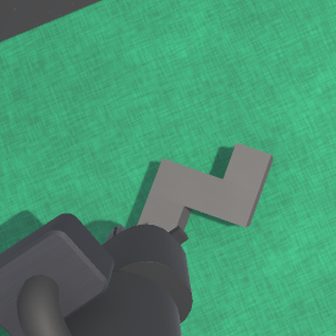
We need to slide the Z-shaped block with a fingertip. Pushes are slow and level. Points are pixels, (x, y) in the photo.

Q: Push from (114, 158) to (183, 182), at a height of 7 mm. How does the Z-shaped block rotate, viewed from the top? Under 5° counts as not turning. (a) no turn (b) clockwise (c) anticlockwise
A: a
